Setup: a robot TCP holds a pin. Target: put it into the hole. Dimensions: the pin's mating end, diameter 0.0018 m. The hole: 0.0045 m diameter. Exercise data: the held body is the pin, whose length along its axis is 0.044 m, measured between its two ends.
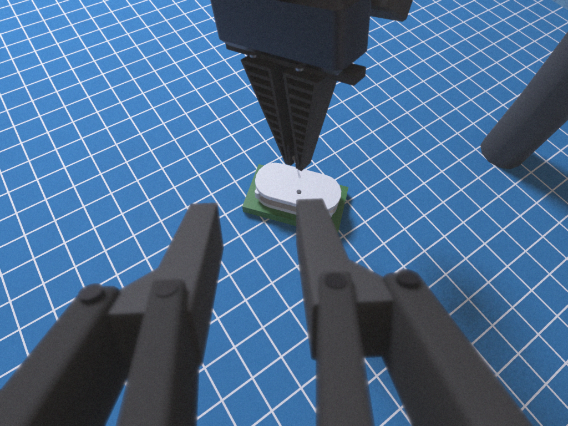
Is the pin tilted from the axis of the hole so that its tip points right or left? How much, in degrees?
Right, 8°
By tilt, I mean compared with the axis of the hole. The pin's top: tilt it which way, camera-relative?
Away from the camera.
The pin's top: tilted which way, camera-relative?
Toward the camera.
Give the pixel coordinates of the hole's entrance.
(299, 191)
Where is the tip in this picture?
(299, 178)
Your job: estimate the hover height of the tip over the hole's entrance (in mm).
20.7 mm
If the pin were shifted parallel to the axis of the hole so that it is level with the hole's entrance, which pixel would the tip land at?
(298, 191)
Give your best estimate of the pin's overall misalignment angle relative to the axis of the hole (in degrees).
16°
